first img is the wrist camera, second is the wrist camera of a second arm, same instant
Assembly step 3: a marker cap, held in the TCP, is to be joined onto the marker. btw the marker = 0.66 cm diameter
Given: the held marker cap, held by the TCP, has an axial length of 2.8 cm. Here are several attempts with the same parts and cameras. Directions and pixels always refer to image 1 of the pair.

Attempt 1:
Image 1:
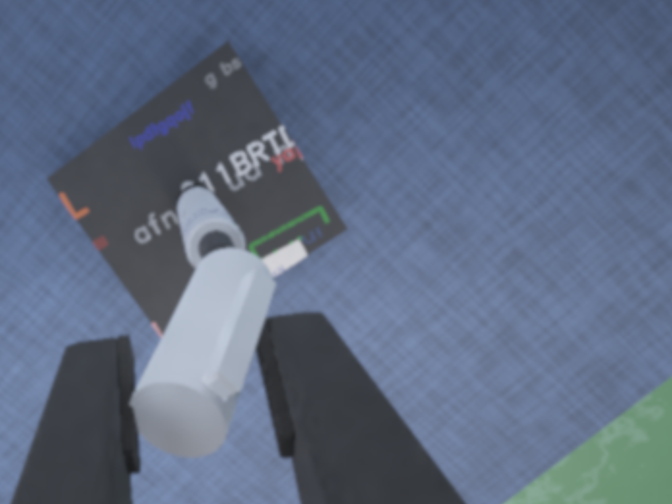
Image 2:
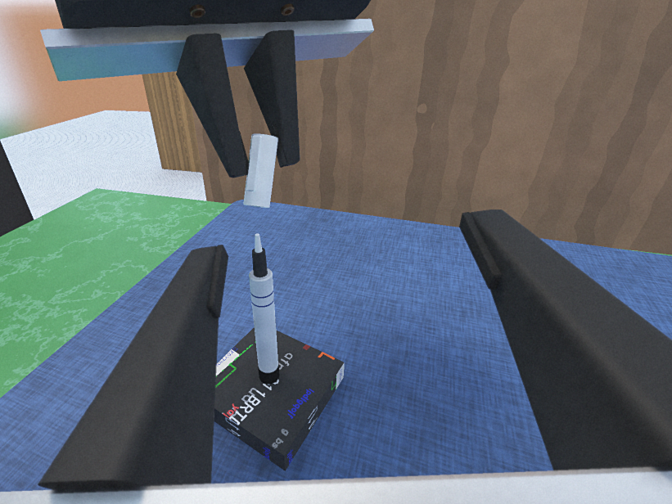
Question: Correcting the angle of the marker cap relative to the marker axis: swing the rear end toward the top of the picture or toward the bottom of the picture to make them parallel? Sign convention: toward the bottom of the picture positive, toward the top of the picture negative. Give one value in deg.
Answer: -19.8
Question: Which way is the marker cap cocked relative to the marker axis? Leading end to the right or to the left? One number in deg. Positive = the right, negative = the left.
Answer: 16.9
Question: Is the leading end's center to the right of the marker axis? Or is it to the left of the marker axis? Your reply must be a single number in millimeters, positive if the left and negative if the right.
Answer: 0
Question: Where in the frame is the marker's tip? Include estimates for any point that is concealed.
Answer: (226, 270)
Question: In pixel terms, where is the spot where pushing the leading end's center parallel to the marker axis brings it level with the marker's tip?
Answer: (224, 261)
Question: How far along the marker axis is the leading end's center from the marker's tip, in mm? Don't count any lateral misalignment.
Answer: 14 mm

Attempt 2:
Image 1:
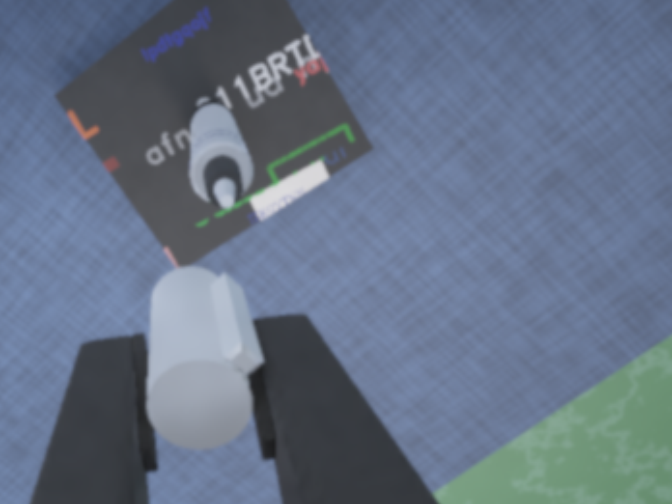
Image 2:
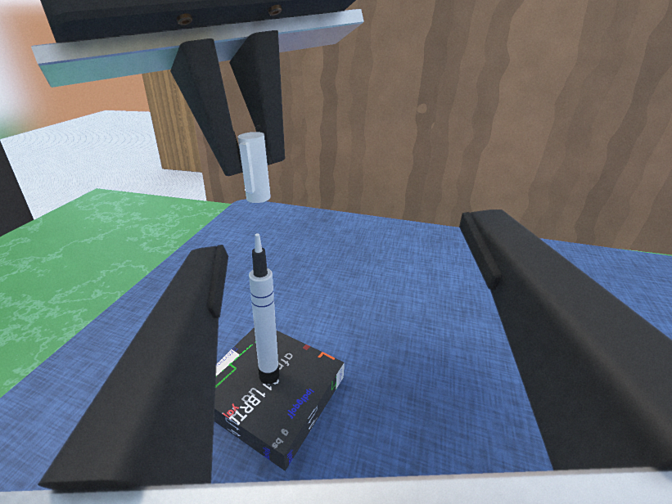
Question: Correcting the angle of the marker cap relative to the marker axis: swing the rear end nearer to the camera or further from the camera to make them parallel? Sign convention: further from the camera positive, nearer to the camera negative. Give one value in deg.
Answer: -0.8
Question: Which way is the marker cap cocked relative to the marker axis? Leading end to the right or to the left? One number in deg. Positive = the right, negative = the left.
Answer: -2.2
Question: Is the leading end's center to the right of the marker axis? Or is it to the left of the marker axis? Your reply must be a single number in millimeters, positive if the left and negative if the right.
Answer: 6
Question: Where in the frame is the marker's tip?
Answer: (226, 201)
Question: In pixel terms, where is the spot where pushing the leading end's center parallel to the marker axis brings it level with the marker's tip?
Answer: (190, 274)
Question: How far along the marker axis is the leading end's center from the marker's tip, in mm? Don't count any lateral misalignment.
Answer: 11 mm

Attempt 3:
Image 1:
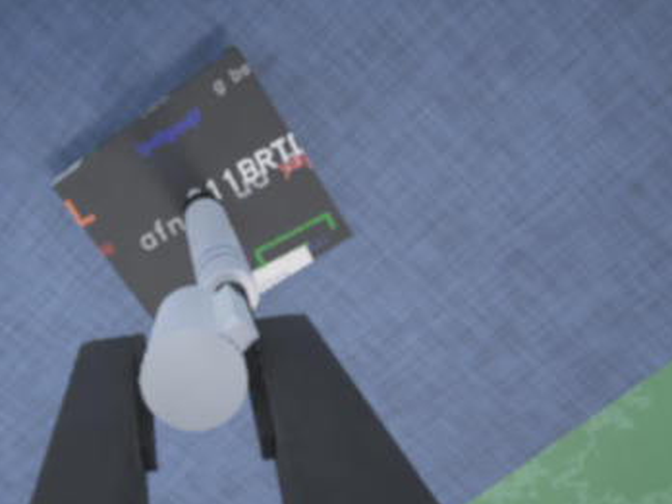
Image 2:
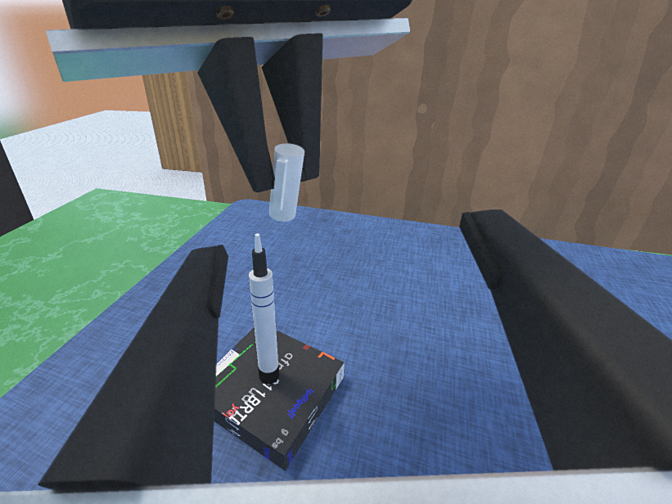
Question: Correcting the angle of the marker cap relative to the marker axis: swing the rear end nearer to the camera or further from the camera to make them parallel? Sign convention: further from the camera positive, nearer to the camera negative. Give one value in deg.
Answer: 11.3
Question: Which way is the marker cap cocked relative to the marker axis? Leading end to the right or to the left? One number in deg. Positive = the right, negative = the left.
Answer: 1.3
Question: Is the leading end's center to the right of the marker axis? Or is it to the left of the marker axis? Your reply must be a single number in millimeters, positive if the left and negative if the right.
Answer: 7
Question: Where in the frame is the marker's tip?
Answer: (244, 341)
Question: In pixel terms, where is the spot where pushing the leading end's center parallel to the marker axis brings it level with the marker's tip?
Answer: (189, 294)
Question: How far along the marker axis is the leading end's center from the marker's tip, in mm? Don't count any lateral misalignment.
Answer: 12 mm

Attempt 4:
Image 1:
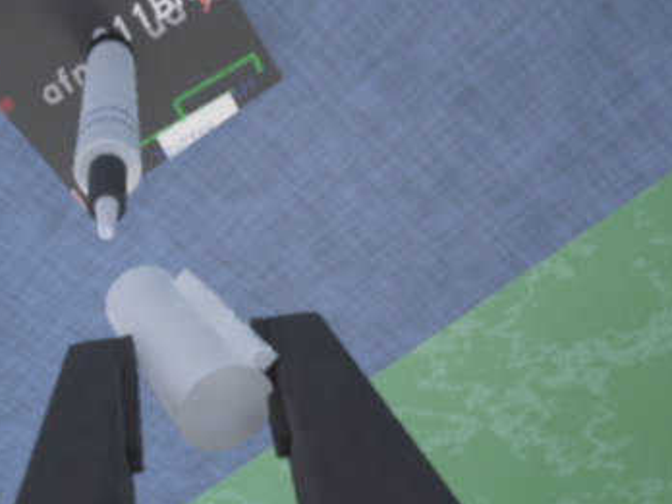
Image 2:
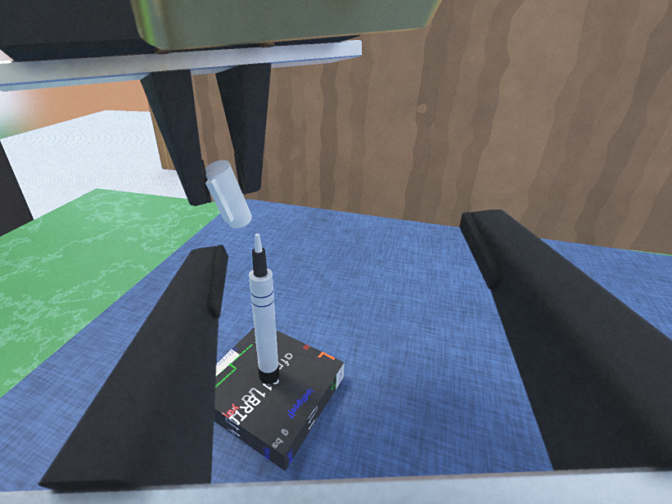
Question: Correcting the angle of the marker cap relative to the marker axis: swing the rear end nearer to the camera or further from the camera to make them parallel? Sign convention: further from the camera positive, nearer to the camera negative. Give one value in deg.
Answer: 8.9
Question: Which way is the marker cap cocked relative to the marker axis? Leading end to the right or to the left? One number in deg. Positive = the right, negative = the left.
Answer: -16.4
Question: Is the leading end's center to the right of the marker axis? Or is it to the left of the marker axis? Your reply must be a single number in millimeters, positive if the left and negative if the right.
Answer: -5
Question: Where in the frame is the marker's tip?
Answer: (106, 233)
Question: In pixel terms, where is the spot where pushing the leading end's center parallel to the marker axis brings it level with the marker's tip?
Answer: (141, 284)
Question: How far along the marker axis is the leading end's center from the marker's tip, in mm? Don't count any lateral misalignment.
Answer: 4 mm

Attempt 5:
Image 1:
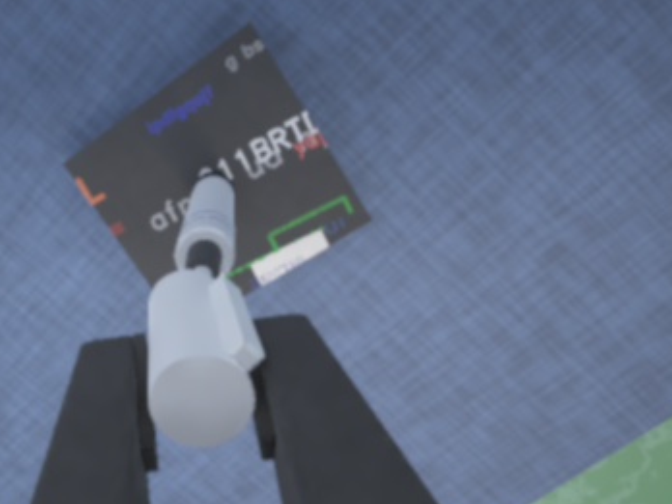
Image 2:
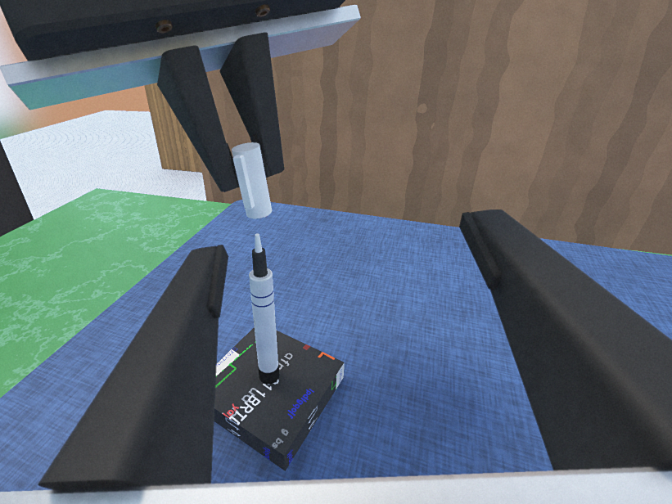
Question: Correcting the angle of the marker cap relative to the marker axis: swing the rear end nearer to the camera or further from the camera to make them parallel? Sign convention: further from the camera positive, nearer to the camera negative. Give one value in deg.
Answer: -0.7
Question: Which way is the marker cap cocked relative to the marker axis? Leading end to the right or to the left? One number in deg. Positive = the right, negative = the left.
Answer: -6.6
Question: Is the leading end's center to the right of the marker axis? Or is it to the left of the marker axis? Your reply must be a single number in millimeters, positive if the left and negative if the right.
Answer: 2
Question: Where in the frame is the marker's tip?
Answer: (199, 290)
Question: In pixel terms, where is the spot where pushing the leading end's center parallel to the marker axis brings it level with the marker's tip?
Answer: (190, 282)
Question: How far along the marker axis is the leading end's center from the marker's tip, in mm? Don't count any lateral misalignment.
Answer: 11 mm
